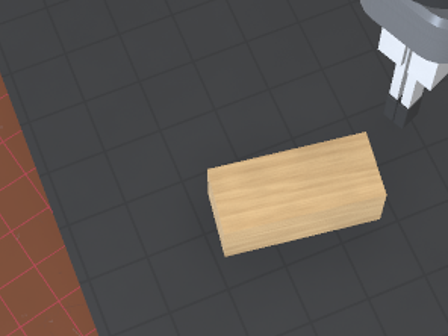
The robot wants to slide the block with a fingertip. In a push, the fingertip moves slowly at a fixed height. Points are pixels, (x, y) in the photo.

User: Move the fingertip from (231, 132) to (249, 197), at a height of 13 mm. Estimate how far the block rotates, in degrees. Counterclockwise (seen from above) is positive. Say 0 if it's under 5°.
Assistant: 21
